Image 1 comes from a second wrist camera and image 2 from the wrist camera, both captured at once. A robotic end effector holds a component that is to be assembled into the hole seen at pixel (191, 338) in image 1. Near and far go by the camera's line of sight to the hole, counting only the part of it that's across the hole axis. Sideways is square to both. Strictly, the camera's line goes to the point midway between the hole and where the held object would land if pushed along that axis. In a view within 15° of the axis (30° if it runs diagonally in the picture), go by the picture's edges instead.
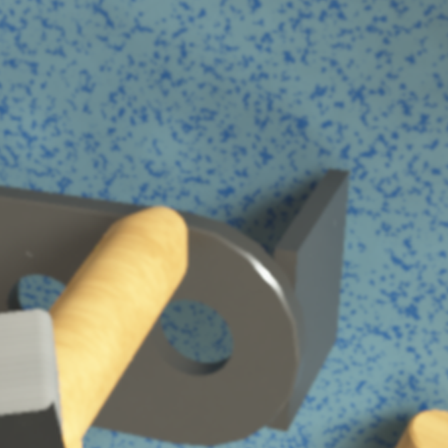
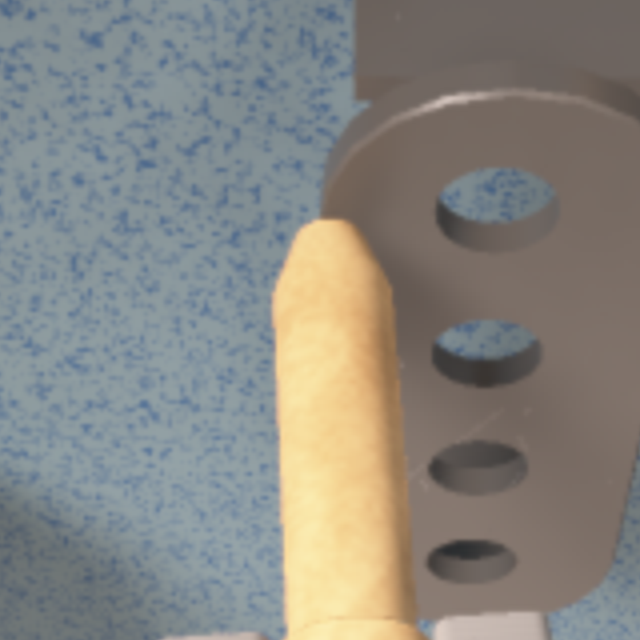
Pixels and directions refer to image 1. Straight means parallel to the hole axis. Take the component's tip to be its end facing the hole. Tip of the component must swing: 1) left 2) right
2
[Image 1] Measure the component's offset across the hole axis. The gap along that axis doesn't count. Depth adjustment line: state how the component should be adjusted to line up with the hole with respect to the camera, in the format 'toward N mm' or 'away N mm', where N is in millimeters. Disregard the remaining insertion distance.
away 11 mm
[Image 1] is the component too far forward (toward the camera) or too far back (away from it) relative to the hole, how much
too far forward, 11 mm
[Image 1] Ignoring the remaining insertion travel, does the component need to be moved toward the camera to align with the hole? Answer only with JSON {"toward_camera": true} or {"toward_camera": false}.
{"toward_camera": false}
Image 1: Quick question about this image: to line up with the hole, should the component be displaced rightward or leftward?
It should be displaced rightward.
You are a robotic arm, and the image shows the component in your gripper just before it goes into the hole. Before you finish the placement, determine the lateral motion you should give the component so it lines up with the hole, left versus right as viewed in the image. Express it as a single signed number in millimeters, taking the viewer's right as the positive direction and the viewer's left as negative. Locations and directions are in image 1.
+12 mm
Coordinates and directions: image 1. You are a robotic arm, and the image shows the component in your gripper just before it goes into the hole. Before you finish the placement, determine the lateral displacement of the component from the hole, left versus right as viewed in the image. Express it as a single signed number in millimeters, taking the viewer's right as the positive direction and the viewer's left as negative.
-12 mm
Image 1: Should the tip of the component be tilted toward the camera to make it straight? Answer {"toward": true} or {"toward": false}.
{"toward": false}
